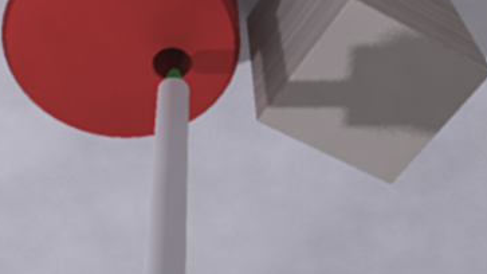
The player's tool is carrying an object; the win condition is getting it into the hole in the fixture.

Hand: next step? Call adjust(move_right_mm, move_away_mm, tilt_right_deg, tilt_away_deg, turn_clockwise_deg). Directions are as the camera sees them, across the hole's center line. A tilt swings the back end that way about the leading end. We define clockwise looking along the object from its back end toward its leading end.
adjust(-0.7, 0.8, 0, 0, 0)
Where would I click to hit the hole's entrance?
[172, 64]
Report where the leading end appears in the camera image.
[174, 66]
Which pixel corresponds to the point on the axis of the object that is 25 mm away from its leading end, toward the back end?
[171, 130]
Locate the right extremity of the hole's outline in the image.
[191, 65]
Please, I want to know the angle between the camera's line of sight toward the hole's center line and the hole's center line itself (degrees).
35
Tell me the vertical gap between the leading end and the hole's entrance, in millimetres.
2.0
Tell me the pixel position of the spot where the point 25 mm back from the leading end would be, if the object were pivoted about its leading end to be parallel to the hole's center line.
[171, 130]
